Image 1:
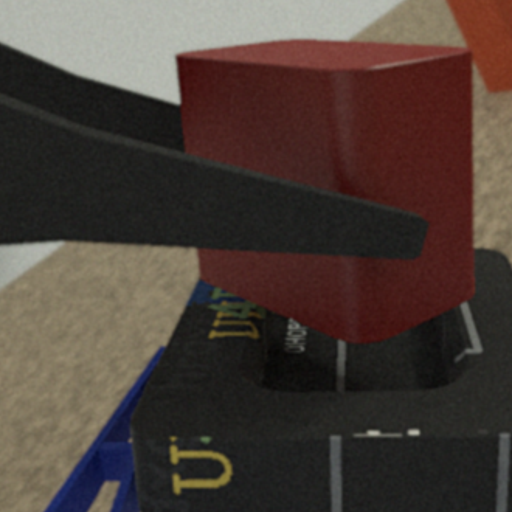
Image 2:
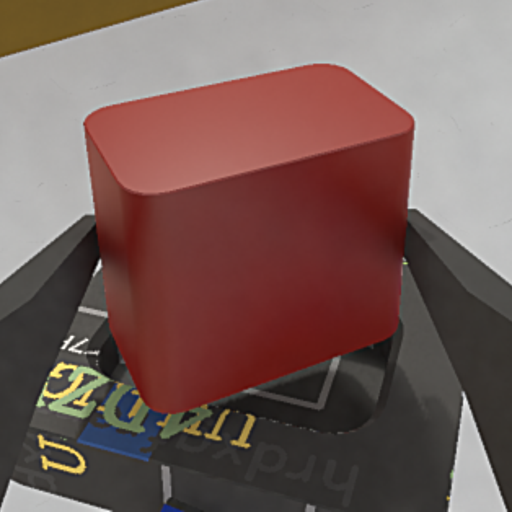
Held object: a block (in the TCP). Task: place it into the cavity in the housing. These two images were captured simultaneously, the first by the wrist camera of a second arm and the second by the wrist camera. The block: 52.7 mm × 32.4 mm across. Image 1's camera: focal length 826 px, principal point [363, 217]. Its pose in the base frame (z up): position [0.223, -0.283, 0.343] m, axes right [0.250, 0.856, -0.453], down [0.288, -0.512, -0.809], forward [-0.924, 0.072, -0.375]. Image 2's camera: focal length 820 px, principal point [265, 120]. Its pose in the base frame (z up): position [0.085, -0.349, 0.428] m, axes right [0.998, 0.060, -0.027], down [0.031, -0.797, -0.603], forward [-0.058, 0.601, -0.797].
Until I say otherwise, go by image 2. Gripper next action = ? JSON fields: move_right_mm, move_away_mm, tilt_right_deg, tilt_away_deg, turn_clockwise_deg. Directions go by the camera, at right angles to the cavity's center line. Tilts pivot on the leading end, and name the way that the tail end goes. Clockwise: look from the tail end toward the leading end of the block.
{"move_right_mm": -1.0, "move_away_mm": 5.2, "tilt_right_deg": 1, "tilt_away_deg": 2, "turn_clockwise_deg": 43}
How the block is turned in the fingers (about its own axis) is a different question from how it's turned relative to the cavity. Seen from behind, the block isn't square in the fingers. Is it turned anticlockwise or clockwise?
anticlockwise
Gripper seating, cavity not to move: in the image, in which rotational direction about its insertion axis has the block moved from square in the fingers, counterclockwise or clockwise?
Counterclockwise
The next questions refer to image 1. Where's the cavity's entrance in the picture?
[354, 315]
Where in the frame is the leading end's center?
[330, 283]
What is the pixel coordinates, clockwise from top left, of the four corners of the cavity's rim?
[275, 266], [433, 264], [464, 384], [244, 387]
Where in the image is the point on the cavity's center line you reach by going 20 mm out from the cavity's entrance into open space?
[353, 221]
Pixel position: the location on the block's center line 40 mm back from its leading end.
[317, 80]
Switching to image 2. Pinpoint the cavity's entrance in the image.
[248, 335]
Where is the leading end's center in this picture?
[253, 320]
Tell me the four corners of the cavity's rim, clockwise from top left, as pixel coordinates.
[158, 260], [400, 308], [366, 435], [80, 365]
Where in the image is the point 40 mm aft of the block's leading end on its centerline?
[249, 145]
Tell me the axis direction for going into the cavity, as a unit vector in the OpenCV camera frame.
[0.00, 0.90, 0.43]
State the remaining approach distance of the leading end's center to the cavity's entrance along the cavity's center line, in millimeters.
8.2 mm
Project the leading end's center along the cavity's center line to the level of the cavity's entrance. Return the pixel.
[253, 352]
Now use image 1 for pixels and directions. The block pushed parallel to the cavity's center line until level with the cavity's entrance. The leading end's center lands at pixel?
[331, 321]
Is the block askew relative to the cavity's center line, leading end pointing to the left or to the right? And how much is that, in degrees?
Right, 2.2°
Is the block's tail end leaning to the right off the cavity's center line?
No
